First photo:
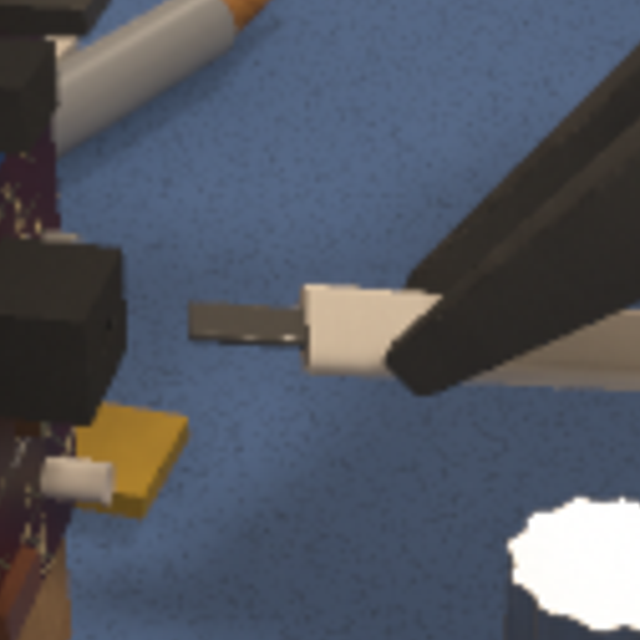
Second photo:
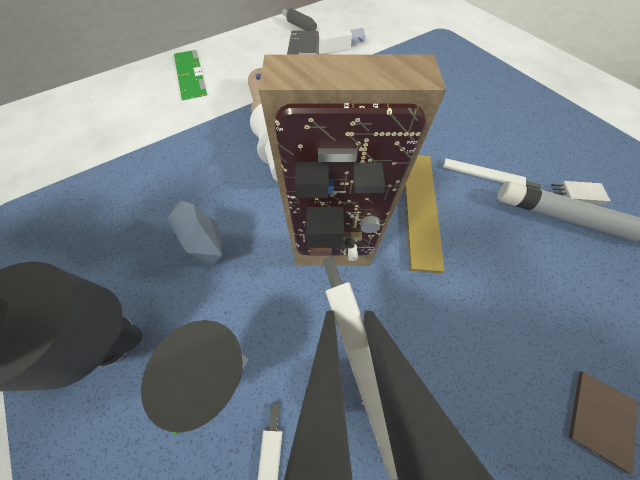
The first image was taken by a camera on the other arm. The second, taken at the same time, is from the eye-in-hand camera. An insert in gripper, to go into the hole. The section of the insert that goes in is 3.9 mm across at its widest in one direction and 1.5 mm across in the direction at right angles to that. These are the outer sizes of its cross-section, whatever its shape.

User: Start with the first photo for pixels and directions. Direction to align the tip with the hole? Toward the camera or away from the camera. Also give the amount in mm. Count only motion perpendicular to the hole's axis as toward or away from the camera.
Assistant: away, 0.4 mm

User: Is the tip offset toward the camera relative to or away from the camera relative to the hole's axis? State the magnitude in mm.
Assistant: toward, 0.4 mm

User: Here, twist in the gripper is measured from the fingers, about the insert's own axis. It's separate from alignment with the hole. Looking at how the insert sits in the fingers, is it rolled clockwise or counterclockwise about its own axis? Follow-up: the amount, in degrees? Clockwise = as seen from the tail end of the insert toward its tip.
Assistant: Unclear from this view: probably between 1° clockwise and 27° counterclockwise. I'd look again from closer, or from another side.

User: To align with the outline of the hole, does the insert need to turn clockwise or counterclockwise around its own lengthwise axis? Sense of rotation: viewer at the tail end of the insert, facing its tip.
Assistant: clockwise

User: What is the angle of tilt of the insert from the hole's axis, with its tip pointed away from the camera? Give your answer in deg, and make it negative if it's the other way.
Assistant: -21

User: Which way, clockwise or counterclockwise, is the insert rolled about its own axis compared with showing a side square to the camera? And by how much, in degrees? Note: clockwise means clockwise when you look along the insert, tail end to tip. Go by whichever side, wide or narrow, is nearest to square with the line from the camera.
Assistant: Hard to tell from this view: probably between 79° clockwise and 24° clockwise. A closer look or another angle would help.
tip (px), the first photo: [189, 321]
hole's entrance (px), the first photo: [107, 335]
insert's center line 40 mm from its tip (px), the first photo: [609, 348]
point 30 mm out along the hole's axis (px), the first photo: [433, 367]
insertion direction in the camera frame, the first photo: [-0.98, -0.09, 0.19]
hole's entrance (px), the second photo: [325, 241]
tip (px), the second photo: [327, 258]
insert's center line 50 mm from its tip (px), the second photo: [381, 412]
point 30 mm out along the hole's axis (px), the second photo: [325, 324]
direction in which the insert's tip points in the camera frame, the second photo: [-0.31, -0.90, 0.29]
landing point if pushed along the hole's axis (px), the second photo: [327, 238]
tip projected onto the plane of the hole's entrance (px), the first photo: [108, 313]

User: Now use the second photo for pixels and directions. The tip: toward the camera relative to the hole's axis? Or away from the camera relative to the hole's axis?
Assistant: toward

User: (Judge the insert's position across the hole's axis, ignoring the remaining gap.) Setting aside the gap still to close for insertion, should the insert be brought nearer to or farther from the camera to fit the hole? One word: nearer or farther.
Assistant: farther

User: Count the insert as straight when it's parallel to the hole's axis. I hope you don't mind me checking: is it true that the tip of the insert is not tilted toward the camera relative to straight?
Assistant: No
